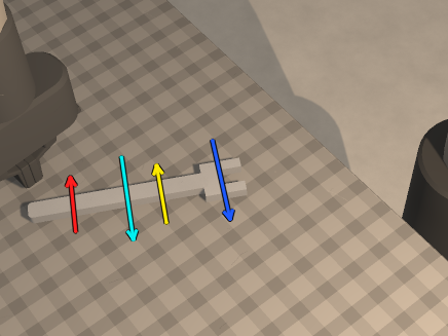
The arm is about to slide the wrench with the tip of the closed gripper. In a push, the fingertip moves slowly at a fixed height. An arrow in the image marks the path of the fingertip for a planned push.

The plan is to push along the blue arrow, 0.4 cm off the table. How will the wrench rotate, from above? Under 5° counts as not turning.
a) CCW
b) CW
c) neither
b

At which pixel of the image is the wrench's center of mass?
(147, 193)

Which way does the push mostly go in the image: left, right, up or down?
down
